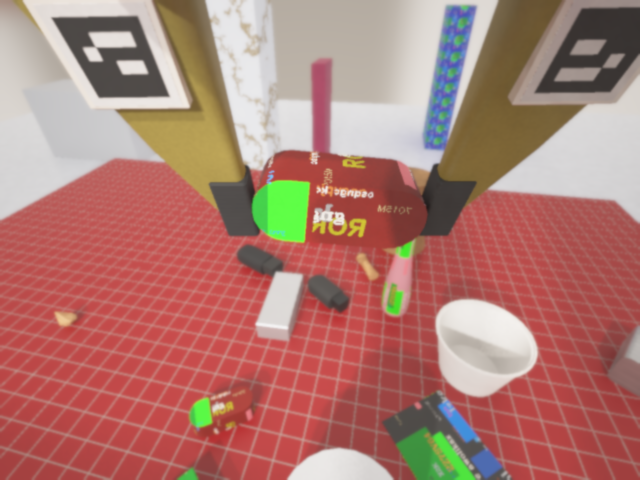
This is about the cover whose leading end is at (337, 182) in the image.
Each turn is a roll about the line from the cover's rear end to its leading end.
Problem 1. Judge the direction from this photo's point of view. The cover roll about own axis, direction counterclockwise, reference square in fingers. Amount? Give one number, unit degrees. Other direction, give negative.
-6
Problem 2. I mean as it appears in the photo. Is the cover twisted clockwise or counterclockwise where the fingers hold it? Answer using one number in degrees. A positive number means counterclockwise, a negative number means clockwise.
-6
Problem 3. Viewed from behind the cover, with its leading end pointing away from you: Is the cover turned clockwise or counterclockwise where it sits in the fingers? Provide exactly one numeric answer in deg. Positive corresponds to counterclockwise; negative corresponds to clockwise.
-6
